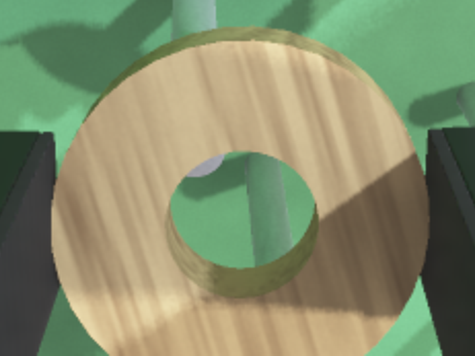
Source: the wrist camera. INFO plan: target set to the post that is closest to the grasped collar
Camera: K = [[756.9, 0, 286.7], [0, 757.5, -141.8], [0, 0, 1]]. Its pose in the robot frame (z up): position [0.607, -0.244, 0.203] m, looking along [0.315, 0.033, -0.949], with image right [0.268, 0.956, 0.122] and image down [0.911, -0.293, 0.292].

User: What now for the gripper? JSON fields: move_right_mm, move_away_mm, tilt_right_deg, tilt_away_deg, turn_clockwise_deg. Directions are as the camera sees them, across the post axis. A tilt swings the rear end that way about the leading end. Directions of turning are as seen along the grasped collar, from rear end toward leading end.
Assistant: {"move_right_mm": -6.5, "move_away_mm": -4.1, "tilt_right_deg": 4, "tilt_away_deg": 12, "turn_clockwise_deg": 0}

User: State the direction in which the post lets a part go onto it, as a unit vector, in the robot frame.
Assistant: [0.00, 0.00, -1.00]

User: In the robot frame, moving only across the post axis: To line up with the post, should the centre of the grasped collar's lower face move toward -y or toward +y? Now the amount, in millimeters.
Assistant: -y, 5 mm

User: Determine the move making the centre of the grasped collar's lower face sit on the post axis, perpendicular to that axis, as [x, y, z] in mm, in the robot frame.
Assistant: [-5.6, -5.2, 0.0]

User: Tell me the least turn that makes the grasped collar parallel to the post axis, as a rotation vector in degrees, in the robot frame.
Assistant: [-1, 13, 0]

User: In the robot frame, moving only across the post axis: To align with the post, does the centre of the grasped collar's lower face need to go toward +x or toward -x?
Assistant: -x
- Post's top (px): (195, 152)
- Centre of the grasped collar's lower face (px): (242, 199)
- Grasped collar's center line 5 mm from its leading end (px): (242, 218)
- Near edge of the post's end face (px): (194, 127)
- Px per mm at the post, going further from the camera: 5.7
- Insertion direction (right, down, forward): [-0.12, -0.29, 0.95]
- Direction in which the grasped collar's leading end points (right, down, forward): [-0.04, -0.09, 1.00]
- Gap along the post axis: 6 mm
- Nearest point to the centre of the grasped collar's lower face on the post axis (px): (195, 179)
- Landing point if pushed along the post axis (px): (240, 171)
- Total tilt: 13°
